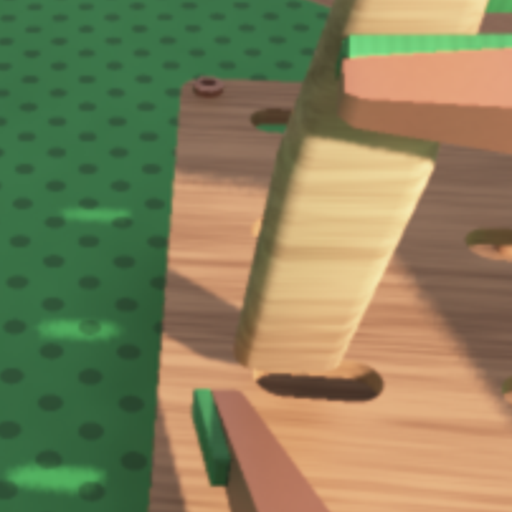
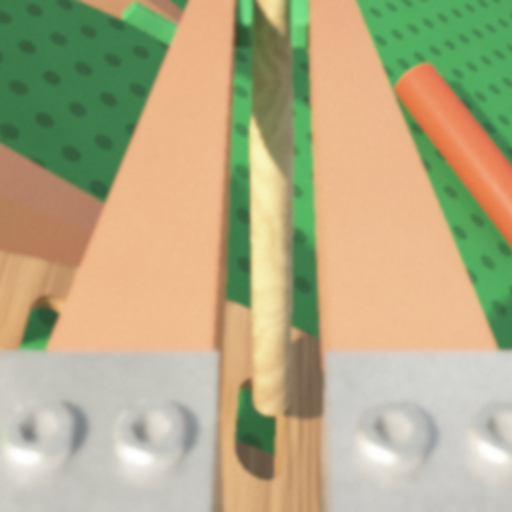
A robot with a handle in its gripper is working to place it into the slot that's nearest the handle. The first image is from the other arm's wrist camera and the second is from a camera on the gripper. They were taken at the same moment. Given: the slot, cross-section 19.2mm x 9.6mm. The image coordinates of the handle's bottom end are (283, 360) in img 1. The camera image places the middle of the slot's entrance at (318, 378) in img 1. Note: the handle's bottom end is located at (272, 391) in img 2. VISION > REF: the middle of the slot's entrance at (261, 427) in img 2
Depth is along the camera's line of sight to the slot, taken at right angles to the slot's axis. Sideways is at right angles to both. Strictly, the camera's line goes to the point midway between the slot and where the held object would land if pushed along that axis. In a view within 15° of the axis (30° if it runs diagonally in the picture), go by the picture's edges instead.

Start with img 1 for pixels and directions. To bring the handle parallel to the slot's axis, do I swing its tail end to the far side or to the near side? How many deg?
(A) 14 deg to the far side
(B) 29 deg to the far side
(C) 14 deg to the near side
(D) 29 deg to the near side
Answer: B
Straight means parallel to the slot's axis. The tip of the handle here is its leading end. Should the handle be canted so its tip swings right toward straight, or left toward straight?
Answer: Right
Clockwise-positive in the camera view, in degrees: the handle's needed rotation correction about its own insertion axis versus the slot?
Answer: 2°
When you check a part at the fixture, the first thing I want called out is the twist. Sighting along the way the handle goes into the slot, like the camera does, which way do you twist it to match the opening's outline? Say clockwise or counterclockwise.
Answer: clockwise
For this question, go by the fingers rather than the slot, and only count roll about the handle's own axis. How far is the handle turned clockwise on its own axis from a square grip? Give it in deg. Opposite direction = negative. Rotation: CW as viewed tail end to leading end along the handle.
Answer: 0
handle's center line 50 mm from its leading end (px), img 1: (338, 204)
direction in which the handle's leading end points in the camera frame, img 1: [0.11, 0.33, 0.94]
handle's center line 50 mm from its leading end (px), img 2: (272, 169)
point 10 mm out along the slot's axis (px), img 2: (290, 394)
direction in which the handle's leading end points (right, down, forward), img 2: [0.00, 0.86, 0.51]
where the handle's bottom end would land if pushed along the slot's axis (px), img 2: (264, 400)
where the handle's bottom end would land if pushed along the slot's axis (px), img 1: (281, 374)
